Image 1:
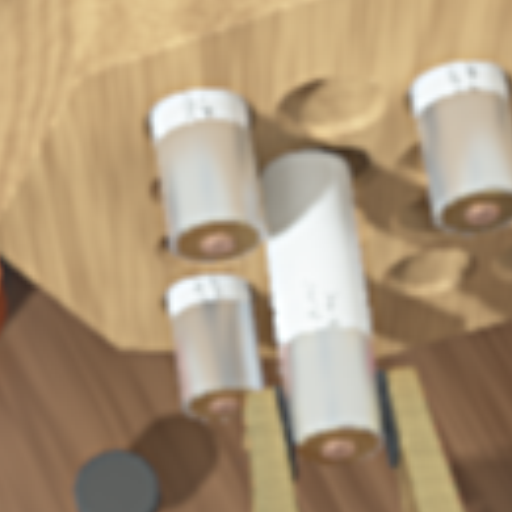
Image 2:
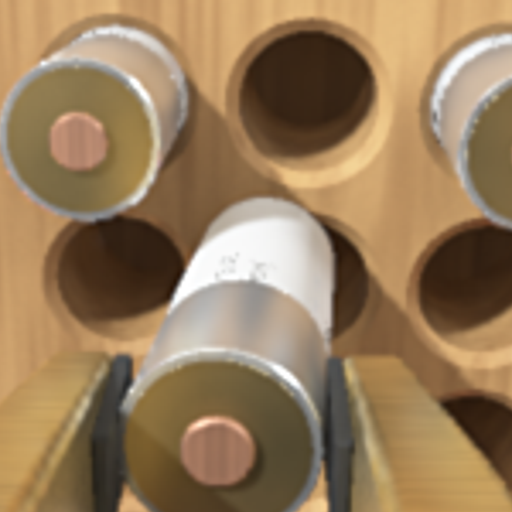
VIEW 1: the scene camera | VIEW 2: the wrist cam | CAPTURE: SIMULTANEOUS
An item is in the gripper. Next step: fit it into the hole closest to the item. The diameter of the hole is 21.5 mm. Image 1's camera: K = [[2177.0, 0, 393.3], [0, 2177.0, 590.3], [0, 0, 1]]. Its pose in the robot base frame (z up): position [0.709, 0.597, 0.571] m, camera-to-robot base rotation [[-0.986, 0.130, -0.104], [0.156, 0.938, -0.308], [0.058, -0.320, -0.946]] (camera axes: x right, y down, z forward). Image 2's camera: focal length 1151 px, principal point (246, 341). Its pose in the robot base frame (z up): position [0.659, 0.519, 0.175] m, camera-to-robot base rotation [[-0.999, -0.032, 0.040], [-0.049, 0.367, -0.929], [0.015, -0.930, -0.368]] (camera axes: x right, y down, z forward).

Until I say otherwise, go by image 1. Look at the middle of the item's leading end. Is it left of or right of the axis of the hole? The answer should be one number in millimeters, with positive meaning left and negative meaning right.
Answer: 5.3
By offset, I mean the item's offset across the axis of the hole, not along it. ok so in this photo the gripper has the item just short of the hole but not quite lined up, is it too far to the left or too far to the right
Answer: too far to the left
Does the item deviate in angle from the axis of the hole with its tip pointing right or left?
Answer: Right
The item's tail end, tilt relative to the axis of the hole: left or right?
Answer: Left
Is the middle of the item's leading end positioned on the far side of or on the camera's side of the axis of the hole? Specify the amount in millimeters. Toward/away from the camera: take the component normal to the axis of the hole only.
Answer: Camera's side, 5.5 mm
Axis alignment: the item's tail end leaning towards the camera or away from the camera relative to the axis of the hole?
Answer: Towards
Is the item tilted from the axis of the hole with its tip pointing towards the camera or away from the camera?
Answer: Away
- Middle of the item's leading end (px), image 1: (304, 175)
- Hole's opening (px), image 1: (326, 173)
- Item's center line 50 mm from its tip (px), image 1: (328, 366)
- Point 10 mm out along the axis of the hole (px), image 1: (333, 210)
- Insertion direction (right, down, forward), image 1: [-0.16, -0.94, 0.31]
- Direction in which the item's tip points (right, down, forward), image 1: [-0.12, -0.93, 0.35]
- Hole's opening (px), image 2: (302, 289)
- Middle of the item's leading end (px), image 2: (266, 263)
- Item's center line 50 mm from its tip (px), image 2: (236, 377)
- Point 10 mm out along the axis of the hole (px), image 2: (302, 310)
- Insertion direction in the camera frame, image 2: [0.05, -0.37, 0.93]
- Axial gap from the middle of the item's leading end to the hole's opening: 2.6 mm
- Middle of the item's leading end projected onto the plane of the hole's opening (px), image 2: (266, 258)
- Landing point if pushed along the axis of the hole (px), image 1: (302, 165)
